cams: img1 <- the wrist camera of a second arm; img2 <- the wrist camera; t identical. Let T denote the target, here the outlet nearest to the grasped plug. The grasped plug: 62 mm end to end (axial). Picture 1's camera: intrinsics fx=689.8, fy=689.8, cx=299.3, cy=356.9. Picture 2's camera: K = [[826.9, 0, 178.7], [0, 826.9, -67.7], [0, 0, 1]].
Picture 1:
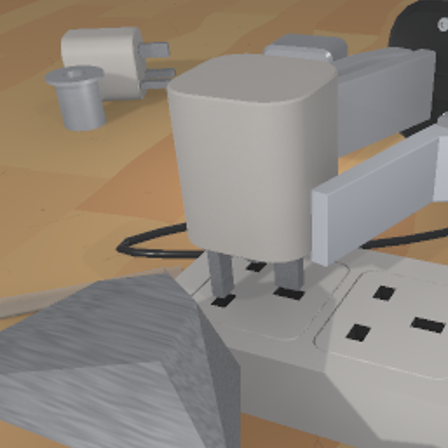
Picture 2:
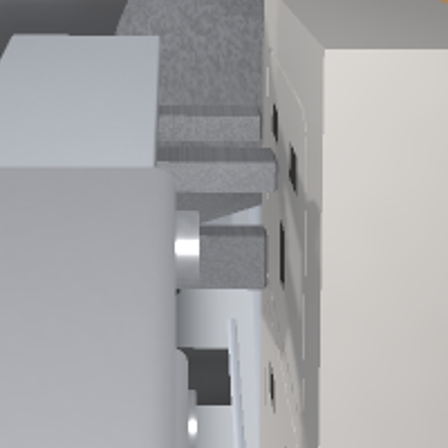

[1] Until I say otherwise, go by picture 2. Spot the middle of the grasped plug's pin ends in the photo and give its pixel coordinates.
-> [267, 207]

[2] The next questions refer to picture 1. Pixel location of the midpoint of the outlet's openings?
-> [267, 288]

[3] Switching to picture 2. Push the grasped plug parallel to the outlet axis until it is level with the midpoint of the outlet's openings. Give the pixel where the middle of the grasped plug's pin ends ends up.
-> [282, 207]

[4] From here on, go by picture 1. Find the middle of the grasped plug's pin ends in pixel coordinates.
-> [267, 281]

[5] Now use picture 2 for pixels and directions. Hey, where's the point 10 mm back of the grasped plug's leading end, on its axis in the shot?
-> [199, 206]

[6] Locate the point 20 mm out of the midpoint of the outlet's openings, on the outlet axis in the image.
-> [148, 205]

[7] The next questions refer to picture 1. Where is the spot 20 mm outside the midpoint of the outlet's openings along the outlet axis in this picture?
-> [263, 230]

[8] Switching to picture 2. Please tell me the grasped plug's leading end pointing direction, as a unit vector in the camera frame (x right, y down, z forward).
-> [1.00, 0.01, -0.01]

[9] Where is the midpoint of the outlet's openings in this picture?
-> [282, 206]

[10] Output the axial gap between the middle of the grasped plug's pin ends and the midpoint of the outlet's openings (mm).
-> 2.3

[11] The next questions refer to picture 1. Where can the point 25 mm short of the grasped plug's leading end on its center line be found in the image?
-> [262, 207]

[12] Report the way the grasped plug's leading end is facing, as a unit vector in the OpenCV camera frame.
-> [0.03, 0.78, 0.62]

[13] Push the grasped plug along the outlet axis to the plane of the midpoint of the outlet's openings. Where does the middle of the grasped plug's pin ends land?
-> [268, 287]

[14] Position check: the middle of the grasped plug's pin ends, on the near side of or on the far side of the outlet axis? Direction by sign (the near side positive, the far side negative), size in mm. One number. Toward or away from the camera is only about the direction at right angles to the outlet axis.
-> -0.2
